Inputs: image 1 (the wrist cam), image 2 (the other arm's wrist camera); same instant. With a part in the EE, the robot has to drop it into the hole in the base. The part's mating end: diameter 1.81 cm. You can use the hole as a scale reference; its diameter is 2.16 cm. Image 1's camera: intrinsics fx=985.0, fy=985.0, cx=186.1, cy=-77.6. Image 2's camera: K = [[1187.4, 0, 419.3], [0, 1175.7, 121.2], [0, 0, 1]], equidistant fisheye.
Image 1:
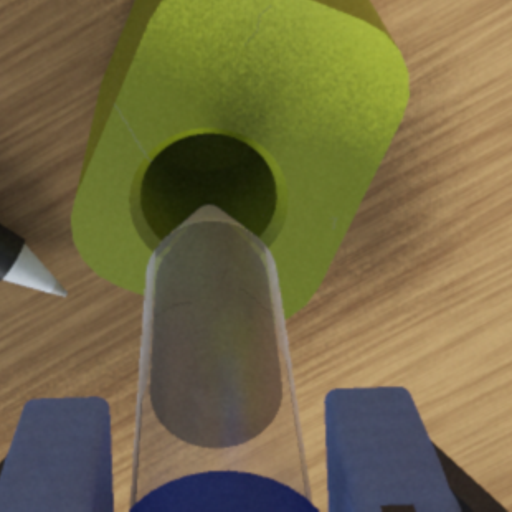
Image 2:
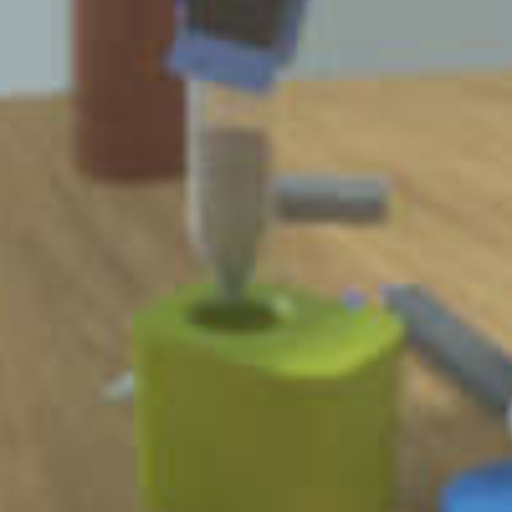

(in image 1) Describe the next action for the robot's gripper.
Shift the part 2 mm closer to the camera. Then guide it straight in.
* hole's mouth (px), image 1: (208, 201)
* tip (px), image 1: (209, 218)
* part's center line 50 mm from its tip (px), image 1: (219, 469)
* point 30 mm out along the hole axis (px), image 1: (213, 321)
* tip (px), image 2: (231, 301)
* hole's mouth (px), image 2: (238, 311)
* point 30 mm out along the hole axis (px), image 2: (238, 183)
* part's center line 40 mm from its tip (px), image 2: (232, 127)
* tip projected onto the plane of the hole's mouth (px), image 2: (231, 311)
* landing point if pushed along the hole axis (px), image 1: (208, 210)
